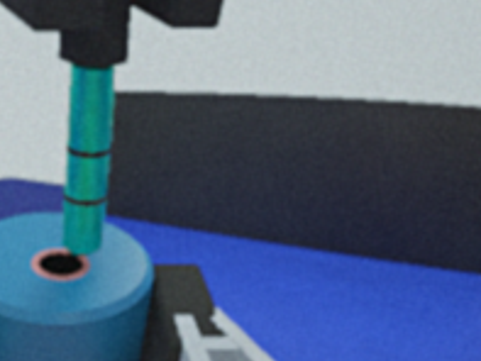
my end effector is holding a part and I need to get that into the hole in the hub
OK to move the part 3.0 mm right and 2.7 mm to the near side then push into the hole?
Not yet. That move goes the wrong way. Shift the part 3.0 mm left and 2.7 mm to the near side. Then push it straight in.
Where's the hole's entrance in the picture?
(60, 264)
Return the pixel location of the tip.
(81, 248)
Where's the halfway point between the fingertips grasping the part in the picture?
(97, 5)
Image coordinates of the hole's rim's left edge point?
(37, 262)
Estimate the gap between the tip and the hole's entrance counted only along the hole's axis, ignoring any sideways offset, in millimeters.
1.3 mm
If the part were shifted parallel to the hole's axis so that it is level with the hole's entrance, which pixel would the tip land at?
(80, 256)
